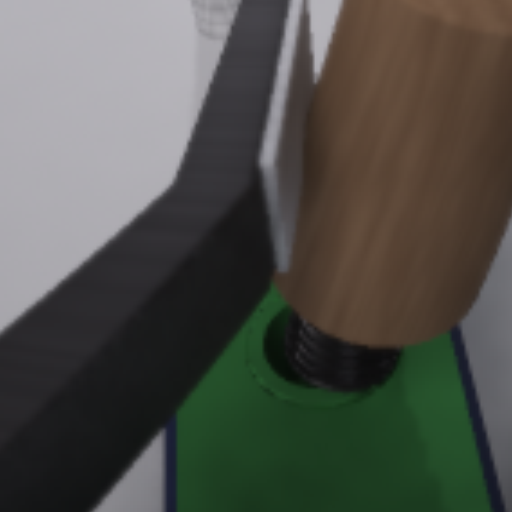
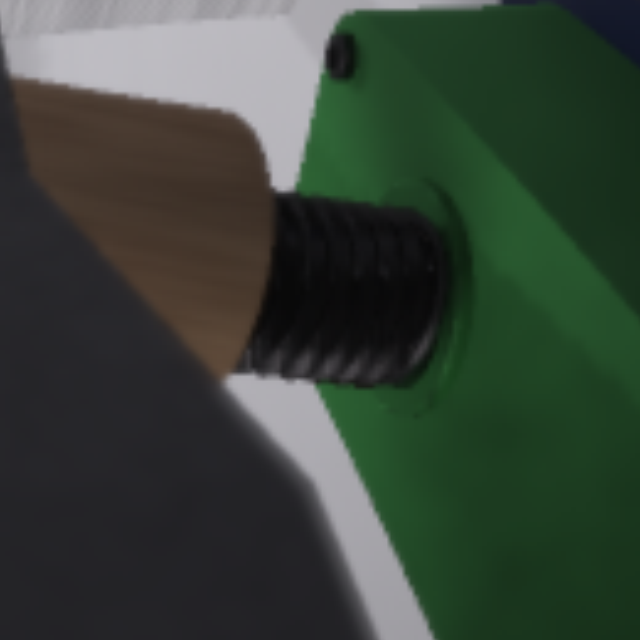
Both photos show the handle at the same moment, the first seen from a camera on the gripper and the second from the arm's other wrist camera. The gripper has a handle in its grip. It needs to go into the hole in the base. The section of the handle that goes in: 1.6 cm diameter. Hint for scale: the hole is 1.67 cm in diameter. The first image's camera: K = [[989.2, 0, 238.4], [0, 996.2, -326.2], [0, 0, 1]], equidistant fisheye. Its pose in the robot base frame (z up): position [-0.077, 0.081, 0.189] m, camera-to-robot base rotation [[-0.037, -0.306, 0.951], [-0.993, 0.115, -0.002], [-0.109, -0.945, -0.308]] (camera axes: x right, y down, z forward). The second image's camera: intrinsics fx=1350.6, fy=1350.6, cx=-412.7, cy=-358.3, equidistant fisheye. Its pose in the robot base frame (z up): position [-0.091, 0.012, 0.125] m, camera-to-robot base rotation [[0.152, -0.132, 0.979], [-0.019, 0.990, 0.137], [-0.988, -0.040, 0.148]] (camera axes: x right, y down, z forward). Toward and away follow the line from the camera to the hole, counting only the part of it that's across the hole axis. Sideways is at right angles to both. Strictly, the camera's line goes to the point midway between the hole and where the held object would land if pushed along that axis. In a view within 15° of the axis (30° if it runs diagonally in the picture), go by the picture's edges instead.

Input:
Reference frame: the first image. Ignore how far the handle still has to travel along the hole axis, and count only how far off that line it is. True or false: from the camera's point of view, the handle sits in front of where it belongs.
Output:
True

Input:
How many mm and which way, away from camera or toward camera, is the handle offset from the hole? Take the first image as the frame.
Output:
3 mm toward the camera.

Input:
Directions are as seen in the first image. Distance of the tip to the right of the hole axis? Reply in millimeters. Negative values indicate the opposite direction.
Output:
2

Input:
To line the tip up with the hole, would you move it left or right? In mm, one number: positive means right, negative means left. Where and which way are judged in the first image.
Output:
-2

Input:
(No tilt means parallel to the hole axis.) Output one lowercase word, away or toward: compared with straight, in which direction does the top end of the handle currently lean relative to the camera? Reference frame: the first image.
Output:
toward

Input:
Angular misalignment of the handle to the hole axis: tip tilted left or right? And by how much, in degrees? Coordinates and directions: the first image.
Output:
Left, 14°
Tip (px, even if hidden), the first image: (339, 347)
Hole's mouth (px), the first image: (323, 340)
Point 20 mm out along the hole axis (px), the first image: (314, 256)
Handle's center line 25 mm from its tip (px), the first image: (381, 241)
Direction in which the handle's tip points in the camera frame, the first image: [-0.13, 0.93, 0.35]
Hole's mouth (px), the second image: (401, 298)
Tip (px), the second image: (397, 299)
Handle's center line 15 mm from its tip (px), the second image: (255, 281)
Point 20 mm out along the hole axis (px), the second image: (194, 311)
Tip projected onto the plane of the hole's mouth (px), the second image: (419, 297)
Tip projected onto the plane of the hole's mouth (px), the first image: (340, 355)

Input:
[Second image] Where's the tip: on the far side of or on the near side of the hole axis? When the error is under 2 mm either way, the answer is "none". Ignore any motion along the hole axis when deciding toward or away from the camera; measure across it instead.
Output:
Near side

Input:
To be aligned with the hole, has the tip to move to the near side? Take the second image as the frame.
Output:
No
